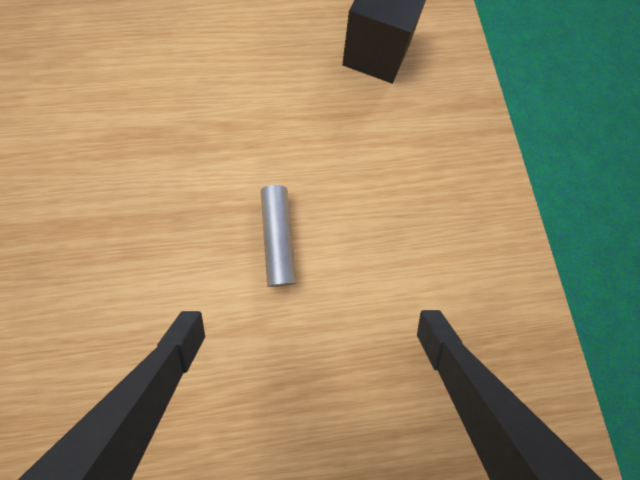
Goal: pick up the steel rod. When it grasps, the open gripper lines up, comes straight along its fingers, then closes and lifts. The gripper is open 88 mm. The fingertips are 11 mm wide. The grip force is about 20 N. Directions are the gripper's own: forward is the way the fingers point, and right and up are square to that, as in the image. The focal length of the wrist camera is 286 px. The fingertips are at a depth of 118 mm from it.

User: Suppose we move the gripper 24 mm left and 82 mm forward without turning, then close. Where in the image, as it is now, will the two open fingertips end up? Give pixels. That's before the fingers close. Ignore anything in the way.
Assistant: (211, 247) and (341, 247)

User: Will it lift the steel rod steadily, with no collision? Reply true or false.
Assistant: false
